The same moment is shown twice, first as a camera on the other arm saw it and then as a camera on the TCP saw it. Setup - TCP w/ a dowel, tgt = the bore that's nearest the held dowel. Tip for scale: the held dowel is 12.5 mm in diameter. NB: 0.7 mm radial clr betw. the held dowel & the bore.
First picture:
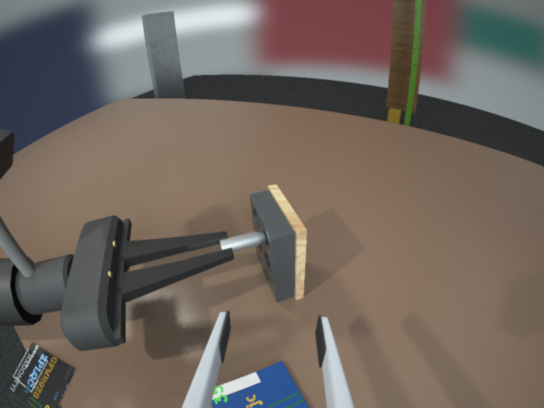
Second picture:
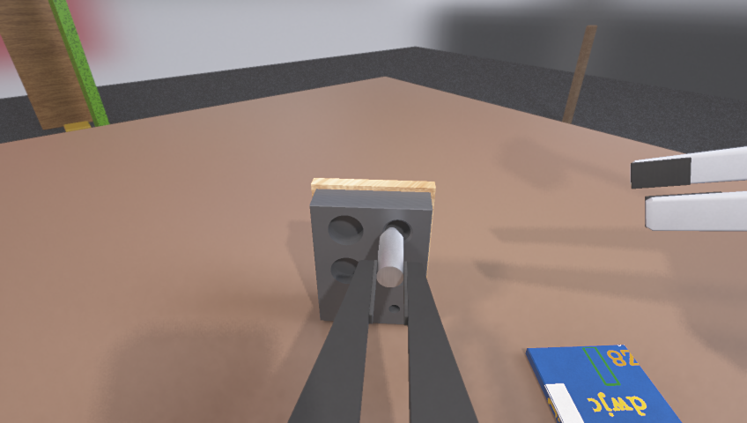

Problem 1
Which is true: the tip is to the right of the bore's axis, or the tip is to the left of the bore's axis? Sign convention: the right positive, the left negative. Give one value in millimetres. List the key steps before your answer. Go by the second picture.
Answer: Tip at [391, 232], bore at [397, 232]
Gap along the axis ≈ 0.2 mm
Pushed straight in, it lands at [391, 232]
Its miss has a component of 6.0 px to the left
Scale that way ≈ 1.86 px/mm
Offset = 6.0 / 1.86 = 3.2 mm
=> -3.2
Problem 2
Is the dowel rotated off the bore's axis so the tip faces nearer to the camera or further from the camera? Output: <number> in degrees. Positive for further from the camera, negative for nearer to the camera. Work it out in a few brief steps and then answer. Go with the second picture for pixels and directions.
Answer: If it were straight, the dowel would be seen about 34° from end-on
It's seen about 34° from end-on
Its back end leans 34 - 34 = 0°
=> 0
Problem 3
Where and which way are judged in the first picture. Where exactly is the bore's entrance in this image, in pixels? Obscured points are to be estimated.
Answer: [265, 239]
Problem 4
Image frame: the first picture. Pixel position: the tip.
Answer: [264, 236]
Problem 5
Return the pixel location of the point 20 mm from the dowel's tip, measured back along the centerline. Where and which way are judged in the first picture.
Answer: [241, 242]
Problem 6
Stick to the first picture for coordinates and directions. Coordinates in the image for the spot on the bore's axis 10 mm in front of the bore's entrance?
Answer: [254, 242]
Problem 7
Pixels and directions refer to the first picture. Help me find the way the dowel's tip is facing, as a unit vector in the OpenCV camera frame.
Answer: [0.95, -0.23, 0.23]
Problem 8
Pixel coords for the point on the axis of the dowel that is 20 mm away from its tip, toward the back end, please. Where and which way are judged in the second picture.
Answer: [390, 254]
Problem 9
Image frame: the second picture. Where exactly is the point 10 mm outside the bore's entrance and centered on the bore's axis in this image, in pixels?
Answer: [397, 243]
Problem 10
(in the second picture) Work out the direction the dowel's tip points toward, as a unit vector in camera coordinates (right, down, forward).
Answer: [0.06, -0.51, 0.86]
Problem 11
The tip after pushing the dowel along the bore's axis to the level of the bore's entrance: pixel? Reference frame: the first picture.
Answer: [264, 236]
